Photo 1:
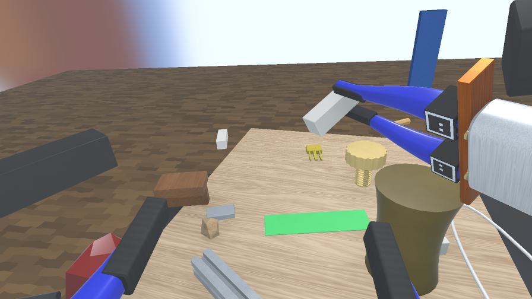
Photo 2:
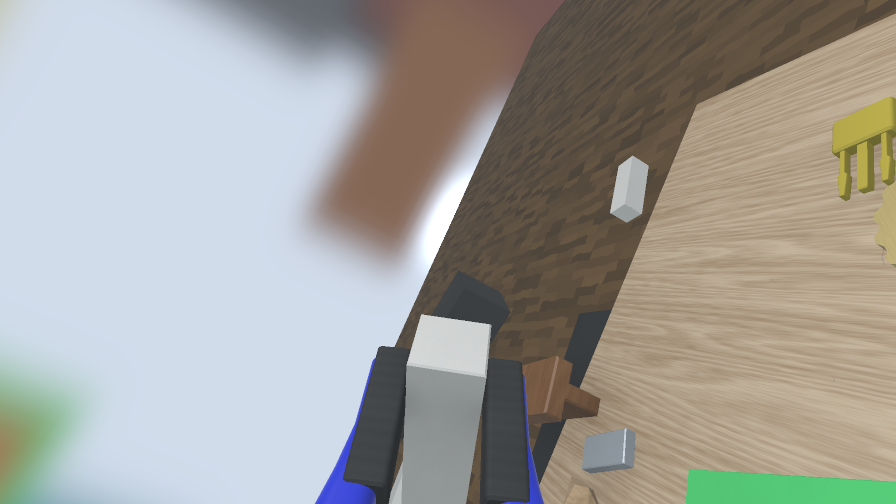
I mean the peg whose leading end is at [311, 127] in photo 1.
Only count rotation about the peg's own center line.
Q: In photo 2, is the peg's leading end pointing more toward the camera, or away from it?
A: Away
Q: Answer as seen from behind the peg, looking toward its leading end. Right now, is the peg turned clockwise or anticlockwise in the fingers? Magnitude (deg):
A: 3.4 degrees clockwise
